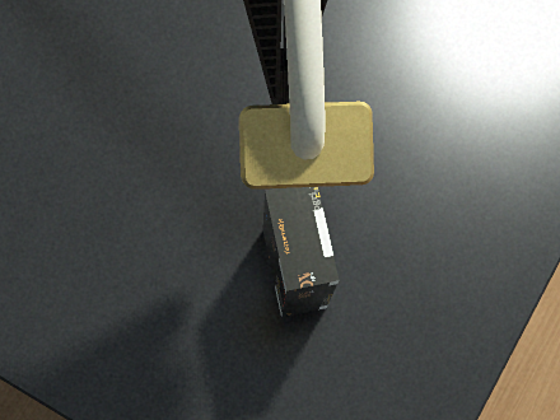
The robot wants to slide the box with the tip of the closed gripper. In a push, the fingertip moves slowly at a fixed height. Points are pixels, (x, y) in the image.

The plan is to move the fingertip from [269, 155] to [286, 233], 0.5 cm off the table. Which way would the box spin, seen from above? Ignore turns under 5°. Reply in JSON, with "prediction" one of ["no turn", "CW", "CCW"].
{"prediction": "no turn"}
